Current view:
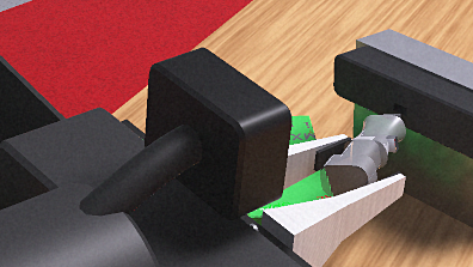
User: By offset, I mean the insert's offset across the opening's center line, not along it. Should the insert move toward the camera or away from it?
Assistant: toward

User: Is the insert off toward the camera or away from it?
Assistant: away

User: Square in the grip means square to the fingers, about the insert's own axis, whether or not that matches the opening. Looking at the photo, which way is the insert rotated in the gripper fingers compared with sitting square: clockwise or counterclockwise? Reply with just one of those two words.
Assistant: counterclockwise

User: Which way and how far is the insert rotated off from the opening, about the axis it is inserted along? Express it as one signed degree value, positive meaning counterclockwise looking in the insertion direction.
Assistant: +10°

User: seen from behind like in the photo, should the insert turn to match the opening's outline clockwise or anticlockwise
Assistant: clockwise

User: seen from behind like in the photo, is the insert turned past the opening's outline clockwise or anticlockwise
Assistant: anticlockwise

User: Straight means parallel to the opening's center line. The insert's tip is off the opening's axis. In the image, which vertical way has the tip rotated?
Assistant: Up

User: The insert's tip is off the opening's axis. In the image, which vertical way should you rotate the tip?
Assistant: Down

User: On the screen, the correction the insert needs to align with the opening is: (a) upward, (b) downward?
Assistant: (a) upward

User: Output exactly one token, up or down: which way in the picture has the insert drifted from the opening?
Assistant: down

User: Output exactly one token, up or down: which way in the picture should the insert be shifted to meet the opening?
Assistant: up

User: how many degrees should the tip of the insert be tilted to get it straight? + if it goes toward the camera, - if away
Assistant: +22°

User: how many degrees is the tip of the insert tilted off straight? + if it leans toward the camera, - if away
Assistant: -22°

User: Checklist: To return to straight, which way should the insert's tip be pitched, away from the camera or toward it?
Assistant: The tip should be pitched 22° toward the camera.
